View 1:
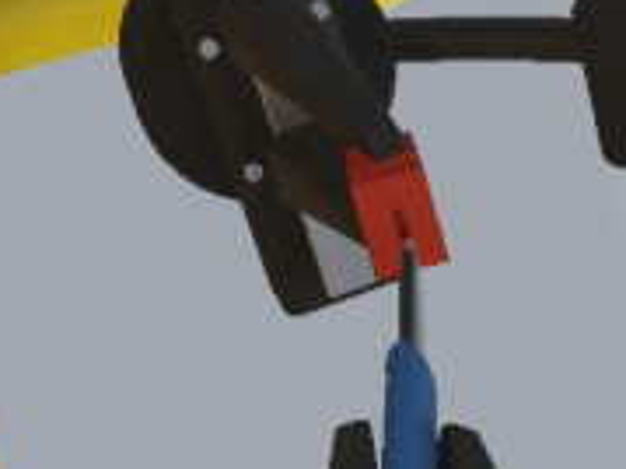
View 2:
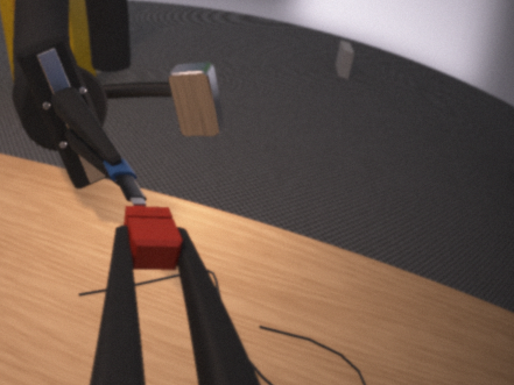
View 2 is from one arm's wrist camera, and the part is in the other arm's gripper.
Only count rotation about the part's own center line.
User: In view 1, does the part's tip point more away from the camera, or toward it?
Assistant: away
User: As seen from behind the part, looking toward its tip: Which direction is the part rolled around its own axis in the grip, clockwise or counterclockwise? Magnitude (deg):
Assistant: 22 degrees counterclockwise
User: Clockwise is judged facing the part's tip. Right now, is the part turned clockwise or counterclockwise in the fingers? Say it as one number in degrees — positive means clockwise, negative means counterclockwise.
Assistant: 22
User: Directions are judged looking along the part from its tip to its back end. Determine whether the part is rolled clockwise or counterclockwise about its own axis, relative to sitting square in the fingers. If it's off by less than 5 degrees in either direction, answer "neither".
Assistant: clockwise
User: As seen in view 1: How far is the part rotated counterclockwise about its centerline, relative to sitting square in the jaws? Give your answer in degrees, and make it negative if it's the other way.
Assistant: 22
